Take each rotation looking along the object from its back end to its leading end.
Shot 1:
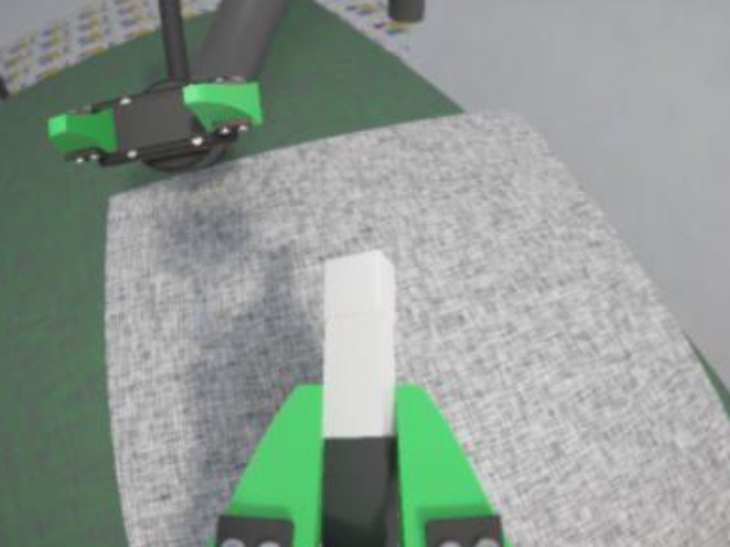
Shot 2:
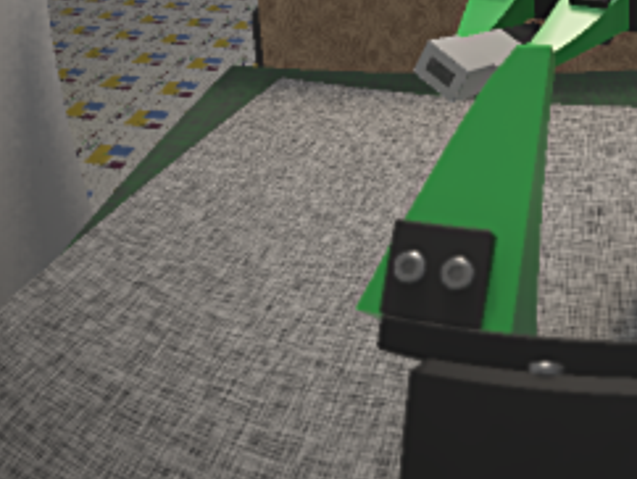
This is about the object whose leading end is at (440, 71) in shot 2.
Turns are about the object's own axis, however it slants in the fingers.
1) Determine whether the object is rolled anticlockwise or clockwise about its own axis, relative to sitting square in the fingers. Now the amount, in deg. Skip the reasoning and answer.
anticlockwise, 26°
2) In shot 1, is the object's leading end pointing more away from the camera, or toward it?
away
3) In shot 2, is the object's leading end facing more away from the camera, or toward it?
toward
